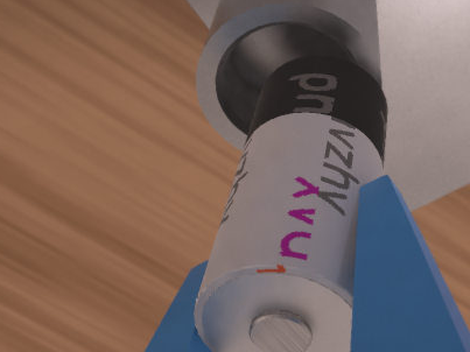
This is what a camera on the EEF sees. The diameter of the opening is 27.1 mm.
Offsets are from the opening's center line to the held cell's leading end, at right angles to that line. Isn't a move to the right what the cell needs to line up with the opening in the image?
No
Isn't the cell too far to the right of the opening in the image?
Yes
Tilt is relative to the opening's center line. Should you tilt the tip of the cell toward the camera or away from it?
away
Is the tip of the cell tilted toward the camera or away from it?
toward
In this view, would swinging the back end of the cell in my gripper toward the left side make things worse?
Yes
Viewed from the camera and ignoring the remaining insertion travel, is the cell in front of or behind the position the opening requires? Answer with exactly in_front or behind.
behind
